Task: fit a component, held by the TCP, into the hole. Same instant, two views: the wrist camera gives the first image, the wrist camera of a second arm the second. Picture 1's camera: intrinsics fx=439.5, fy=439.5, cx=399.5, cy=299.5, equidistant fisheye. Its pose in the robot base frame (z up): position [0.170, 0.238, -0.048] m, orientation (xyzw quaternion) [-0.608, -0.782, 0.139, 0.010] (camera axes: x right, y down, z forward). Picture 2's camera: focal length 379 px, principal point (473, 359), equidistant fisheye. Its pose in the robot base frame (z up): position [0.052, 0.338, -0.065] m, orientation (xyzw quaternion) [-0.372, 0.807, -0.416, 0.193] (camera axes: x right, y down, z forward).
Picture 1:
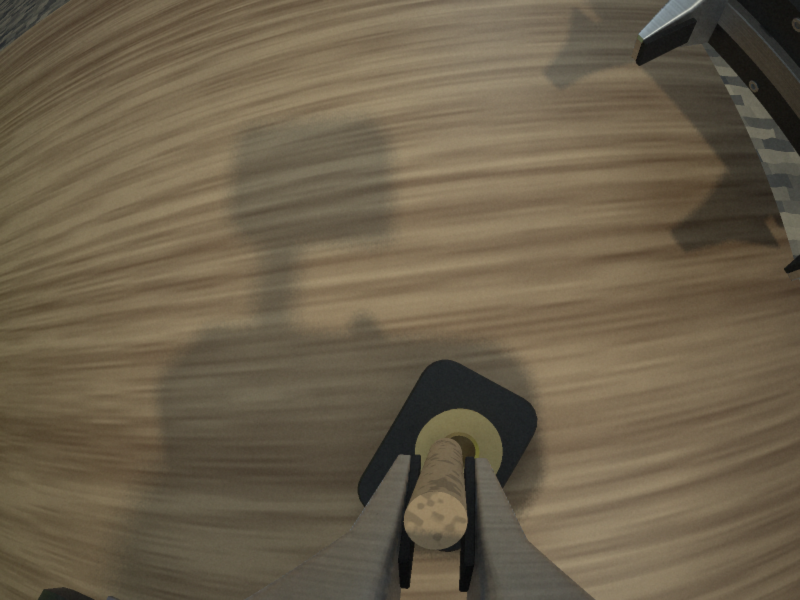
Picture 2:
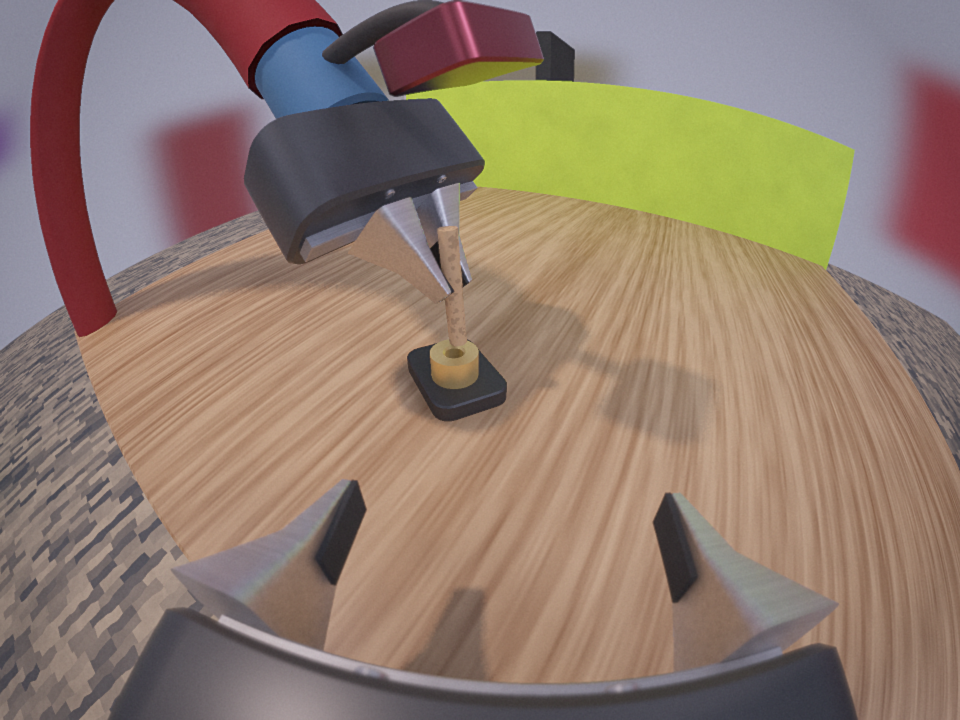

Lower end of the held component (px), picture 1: (445, 453)
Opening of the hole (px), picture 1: (458, 452)
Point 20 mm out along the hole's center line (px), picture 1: (456, 461)
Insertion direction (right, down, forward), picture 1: [0.15, 0.23, 0.96]
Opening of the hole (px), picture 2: (454, 351)
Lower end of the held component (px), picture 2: (458, 341)
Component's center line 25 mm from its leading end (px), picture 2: (454, 298)
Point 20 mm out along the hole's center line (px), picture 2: (452, 318)
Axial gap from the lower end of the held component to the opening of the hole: 4.6 mm
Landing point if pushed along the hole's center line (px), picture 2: (458, 348)
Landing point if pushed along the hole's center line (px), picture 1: (446, 452)
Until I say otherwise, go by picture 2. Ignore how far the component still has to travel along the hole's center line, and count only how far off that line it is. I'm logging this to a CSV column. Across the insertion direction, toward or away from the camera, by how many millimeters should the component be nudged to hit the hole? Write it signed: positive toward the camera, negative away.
2.7
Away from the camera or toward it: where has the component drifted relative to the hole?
Away from it
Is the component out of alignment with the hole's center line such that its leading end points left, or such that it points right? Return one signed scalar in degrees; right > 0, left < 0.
3
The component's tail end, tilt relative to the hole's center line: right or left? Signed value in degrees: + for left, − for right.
3
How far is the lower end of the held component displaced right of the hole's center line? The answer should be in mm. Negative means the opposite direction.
2.3
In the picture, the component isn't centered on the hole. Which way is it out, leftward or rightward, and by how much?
Rightward, 2.3 mm
